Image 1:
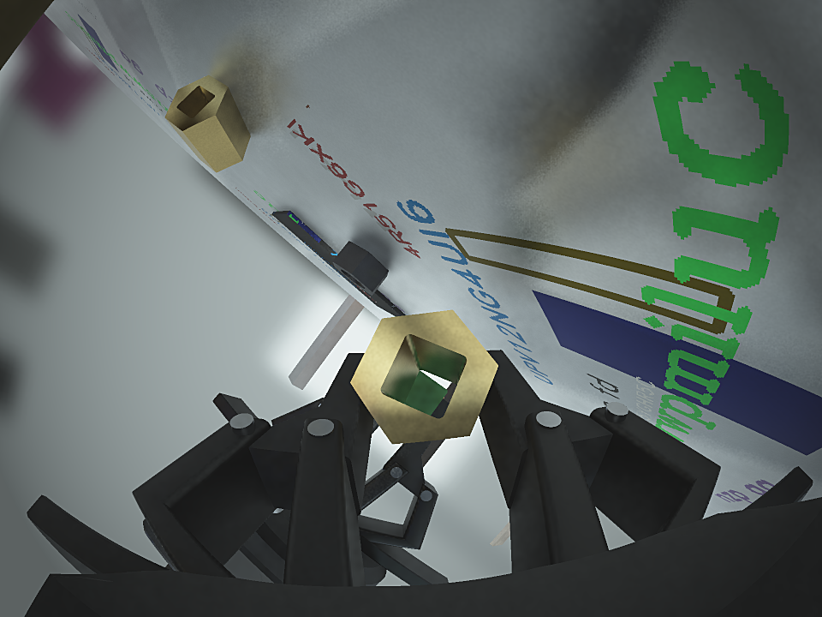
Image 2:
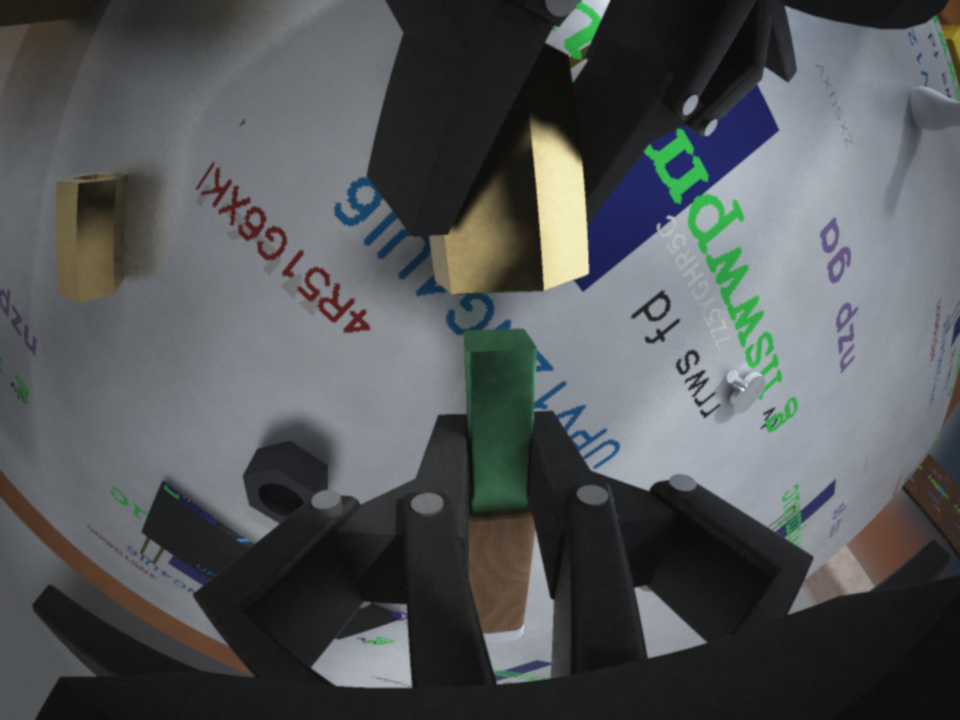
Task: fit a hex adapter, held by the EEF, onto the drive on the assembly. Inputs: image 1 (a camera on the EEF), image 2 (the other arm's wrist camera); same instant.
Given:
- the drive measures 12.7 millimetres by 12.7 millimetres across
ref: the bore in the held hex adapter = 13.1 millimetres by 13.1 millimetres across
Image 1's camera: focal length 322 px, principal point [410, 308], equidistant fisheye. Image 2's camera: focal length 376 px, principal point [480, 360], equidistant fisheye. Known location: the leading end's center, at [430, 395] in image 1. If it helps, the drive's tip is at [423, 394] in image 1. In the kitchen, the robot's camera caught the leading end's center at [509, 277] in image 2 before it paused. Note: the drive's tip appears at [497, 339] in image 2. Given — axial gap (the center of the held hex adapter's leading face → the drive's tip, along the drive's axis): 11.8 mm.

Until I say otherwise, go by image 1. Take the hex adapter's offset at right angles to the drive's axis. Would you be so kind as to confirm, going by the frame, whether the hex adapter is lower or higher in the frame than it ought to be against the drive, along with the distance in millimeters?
Lower, 1 mm
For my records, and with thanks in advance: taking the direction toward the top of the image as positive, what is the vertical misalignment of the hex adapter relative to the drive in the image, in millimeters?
-1 mm
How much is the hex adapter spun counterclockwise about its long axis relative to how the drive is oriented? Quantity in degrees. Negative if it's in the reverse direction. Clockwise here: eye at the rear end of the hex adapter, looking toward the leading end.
12
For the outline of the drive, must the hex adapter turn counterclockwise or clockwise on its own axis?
clockwise
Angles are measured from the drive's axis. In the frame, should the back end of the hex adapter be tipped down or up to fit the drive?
down
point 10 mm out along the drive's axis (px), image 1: [424, 392]
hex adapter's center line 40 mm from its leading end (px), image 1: [424, 375]
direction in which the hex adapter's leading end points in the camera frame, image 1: [0.09, 0.36, 0.93]
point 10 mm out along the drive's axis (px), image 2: [497, 287]
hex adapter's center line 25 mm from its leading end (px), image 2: [496, 142]
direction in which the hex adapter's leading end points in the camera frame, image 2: [0.10, 0.92, 0.39]
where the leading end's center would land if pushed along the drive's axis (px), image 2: [509, 338]
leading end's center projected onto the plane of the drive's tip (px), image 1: [428, 397]
